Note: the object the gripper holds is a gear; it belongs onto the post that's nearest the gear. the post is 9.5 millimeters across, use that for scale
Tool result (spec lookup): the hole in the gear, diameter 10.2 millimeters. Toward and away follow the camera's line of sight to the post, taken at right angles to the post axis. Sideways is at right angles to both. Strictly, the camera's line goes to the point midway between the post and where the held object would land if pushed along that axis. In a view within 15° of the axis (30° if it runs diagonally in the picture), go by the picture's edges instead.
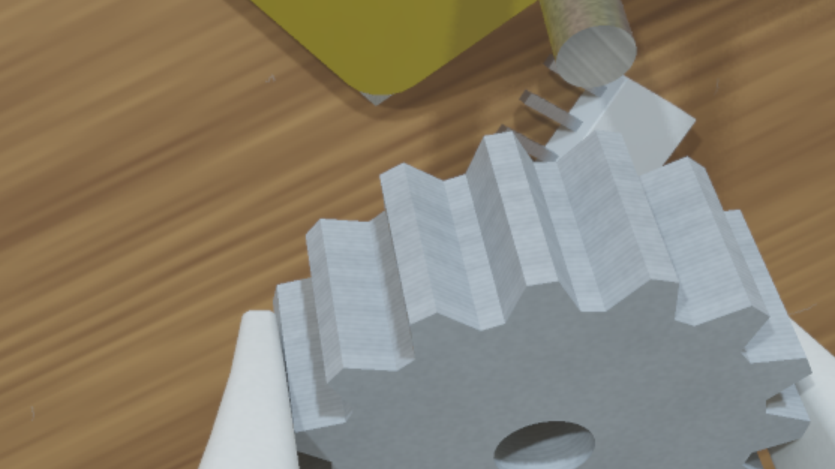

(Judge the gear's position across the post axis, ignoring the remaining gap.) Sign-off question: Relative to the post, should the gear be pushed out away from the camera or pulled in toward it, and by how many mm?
In toward the camera, 4.5 mm

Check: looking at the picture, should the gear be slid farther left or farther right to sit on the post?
Farther right

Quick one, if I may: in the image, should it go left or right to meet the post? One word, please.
right

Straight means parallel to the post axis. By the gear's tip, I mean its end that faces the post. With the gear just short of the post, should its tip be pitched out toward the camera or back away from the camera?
Back away from the camera

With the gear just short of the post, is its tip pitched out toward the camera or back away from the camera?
Out toward the camera

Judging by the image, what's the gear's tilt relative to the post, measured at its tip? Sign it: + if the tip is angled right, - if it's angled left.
-3°

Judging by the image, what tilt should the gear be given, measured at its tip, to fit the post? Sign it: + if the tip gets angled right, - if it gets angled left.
3°
